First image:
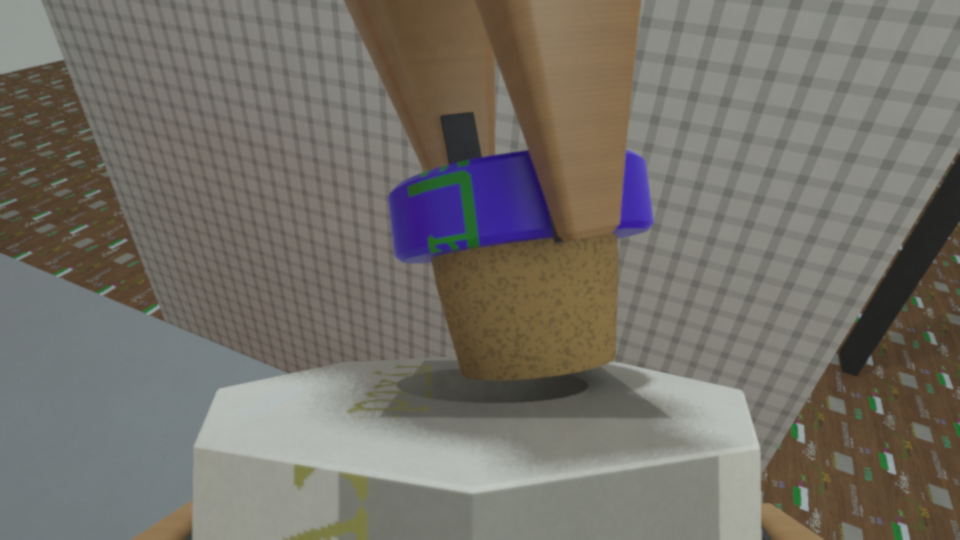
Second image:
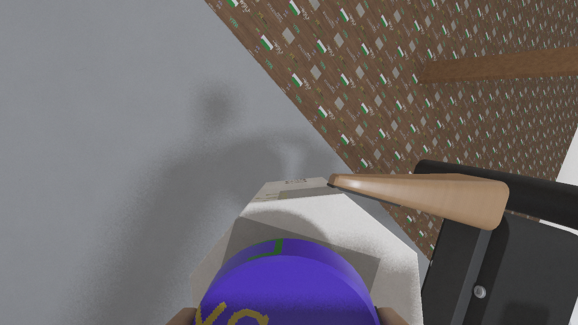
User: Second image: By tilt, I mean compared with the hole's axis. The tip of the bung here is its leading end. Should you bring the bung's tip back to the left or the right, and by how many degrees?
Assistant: The left, 2°

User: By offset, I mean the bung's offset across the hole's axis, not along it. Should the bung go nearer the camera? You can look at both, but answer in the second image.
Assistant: No

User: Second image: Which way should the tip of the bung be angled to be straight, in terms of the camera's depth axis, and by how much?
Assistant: Away from the camera, 7°

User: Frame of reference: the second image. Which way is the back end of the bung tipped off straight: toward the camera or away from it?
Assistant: The back end is tipped away from the camera.

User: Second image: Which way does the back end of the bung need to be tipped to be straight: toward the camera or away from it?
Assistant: The back end needs to be tipped toward the camera.
